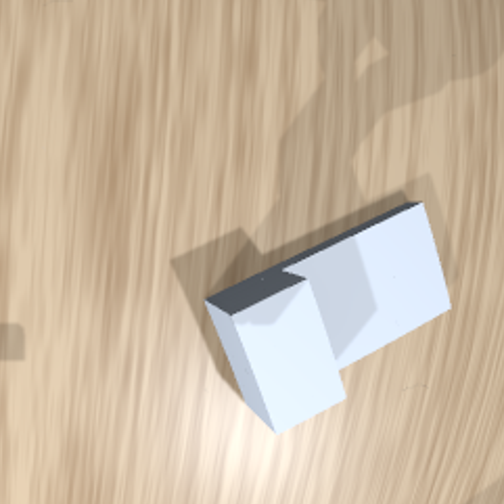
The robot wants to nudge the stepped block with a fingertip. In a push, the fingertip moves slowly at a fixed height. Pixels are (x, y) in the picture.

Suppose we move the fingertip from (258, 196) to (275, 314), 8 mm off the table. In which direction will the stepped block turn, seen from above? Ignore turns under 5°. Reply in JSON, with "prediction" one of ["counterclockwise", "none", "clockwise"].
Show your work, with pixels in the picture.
In the picture, it goes mostly down.
The center of mass is at (317, 320). Projected to the push's height, it's at (312, 318).
The push's line passes left of the center of mass.
Pushing down, left of the center of mass, turns it counterclockwise.
Answer: {"prediction": "counterclockwise"}
